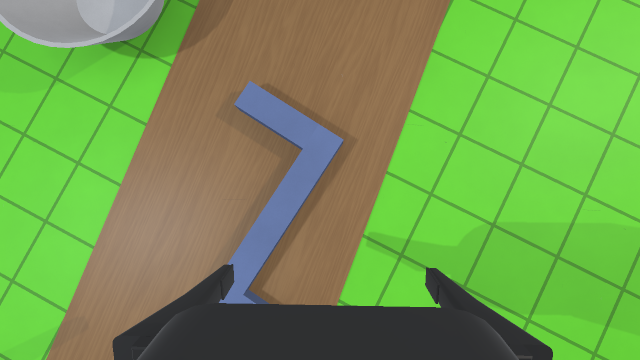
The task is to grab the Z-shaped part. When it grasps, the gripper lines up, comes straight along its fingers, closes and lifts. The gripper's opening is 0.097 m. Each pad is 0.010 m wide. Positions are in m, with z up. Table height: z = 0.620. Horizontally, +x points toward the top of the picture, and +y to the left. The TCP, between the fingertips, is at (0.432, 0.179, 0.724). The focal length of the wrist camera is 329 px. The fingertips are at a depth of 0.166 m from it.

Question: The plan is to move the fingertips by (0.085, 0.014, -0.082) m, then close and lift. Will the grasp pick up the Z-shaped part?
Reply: No.
